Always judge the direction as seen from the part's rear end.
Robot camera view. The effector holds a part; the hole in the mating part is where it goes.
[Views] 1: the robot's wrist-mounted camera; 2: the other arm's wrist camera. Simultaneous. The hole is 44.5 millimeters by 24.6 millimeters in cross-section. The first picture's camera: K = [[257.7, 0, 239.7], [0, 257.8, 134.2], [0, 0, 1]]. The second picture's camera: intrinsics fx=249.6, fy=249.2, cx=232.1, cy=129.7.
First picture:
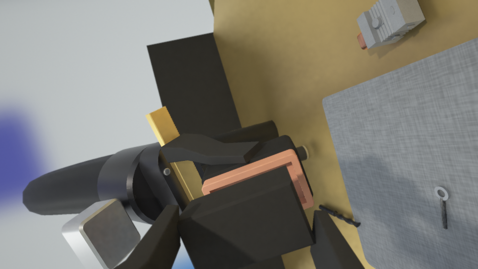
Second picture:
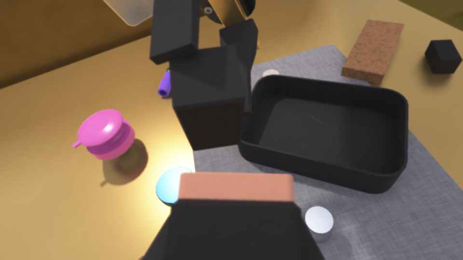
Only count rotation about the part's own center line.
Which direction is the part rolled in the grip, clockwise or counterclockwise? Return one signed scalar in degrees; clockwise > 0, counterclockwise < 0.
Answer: -23.8
